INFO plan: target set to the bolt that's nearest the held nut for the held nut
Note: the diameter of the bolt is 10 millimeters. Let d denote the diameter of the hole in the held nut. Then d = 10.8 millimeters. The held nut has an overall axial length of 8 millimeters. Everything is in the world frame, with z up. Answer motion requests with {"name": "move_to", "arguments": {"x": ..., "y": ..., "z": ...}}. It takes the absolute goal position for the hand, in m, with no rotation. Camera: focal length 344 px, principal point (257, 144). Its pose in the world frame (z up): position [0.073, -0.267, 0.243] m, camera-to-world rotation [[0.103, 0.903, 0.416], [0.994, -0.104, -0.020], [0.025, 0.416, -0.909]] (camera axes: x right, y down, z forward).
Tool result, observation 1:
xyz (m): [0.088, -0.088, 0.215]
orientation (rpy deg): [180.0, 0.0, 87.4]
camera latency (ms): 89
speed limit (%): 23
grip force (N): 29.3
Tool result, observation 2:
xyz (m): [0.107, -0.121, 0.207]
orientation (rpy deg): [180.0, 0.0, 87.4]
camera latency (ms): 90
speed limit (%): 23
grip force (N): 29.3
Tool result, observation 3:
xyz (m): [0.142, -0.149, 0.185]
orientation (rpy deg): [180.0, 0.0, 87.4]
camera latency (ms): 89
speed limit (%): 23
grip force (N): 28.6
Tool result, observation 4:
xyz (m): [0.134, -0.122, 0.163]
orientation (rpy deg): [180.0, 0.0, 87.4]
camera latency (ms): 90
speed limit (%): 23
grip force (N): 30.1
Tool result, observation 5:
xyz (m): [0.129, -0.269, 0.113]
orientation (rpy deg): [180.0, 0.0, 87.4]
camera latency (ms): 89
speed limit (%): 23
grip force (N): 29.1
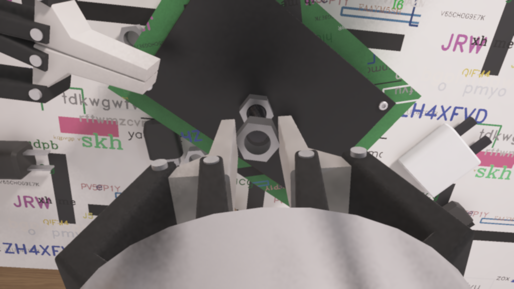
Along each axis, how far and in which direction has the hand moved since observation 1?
[0.041, -0.181, -0.102]
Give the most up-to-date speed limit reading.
23%
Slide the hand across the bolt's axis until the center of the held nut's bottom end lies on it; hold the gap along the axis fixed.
{"name": "move_to", "arguments": {"x": 0.133, "y": -0.269, "z": 0.113}}
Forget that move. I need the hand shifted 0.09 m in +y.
{"name": "move_to", "arguments": {"x": 0.129, "y": -0.179, "z": 0.113}}
